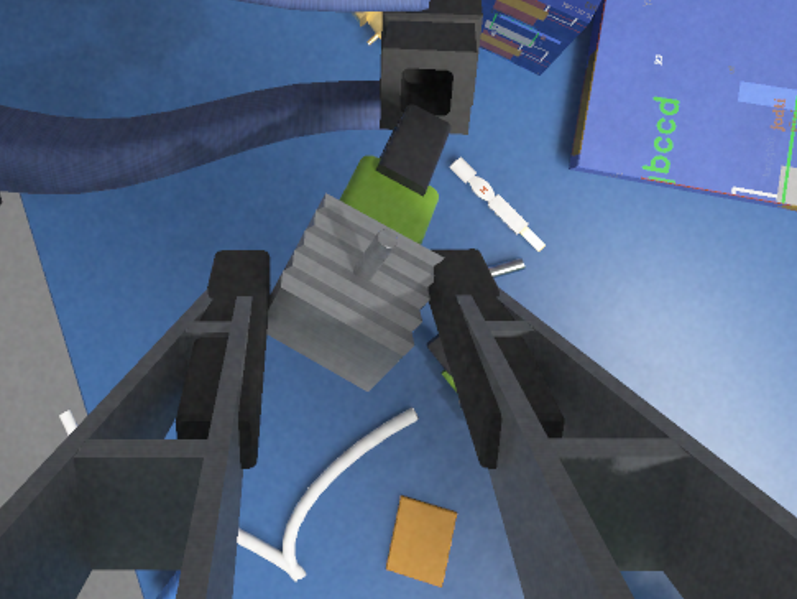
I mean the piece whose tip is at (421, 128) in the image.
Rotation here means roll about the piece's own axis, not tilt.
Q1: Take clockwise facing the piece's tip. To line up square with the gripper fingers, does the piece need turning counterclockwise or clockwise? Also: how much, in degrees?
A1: clockwise, 18°

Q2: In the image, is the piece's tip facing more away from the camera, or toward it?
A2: away

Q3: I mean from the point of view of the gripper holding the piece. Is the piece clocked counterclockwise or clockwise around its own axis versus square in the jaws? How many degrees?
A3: clockwise, 18°
